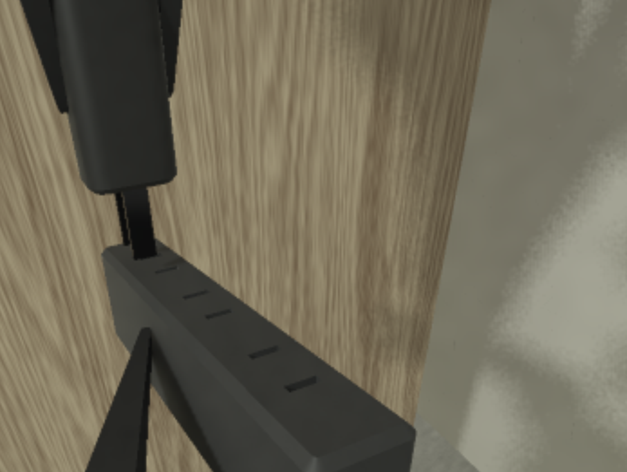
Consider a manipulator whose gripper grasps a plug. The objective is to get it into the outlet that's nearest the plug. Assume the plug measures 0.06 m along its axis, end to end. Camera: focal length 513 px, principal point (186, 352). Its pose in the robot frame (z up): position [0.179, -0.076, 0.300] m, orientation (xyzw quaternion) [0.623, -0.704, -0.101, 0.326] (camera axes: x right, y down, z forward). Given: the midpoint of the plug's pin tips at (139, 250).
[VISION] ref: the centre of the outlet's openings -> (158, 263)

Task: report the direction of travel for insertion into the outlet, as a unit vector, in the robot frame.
[-0.99, -0.05, 0.11]

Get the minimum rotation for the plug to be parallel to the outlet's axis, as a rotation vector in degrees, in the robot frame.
[0, 1, -1]

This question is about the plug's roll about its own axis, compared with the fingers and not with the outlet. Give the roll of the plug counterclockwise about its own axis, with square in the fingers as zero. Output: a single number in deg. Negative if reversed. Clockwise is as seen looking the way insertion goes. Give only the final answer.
2

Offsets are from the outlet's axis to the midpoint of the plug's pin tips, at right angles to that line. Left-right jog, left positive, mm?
-4.9 mm

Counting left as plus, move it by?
-4.9 mm

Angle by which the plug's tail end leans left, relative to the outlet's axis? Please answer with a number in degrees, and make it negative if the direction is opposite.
1

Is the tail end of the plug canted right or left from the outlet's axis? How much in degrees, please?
Left, 1 degree

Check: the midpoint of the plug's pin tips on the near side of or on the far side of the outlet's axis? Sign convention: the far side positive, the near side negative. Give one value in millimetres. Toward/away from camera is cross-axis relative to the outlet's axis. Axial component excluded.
-3.7

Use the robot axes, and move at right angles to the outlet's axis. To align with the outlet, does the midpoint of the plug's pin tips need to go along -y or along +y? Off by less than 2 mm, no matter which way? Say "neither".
-y
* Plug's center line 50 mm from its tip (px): (105, 38)
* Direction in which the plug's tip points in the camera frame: [0.11, 0.85, 0.52]
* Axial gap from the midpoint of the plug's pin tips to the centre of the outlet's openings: 5.7 mm
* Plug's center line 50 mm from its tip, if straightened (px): (108, 37)
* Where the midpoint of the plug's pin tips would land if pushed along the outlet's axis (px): (142, 269)
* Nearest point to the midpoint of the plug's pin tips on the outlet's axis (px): (156, 244)
